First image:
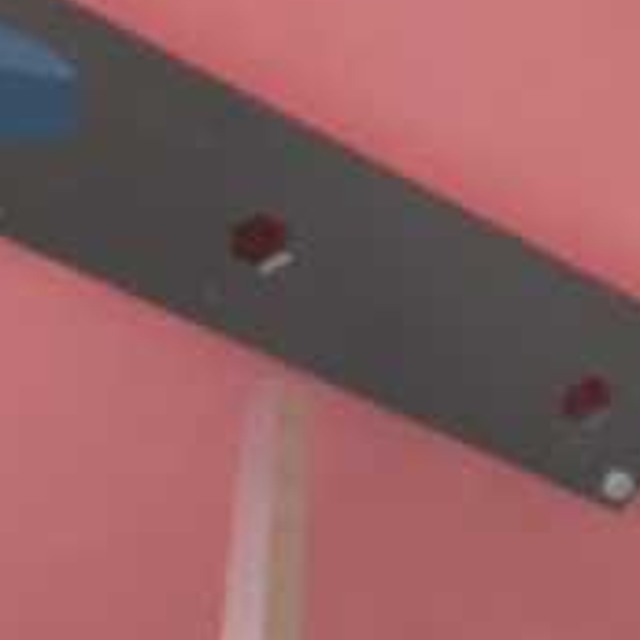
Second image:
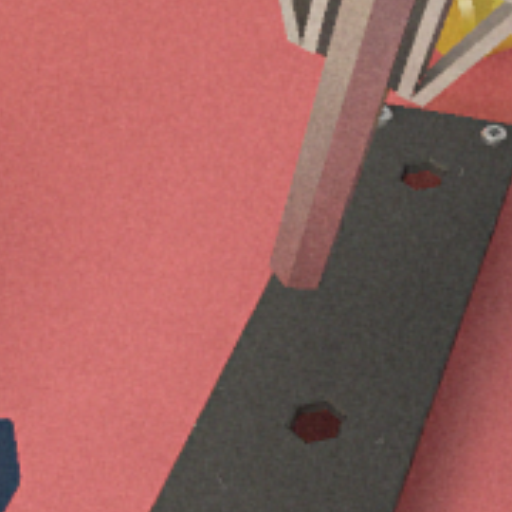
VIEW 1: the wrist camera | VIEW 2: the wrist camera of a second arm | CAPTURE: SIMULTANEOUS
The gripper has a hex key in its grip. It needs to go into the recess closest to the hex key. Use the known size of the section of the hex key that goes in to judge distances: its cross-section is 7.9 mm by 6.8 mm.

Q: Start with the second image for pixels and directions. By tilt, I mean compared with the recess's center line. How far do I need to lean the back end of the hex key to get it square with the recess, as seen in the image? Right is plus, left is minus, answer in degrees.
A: -16.6°
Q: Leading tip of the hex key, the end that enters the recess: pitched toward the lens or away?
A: Away
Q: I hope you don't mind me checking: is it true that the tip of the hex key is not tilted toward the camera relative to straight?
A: Yes
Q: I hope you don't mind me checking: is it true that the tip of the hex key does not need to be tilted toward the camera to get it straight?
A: No
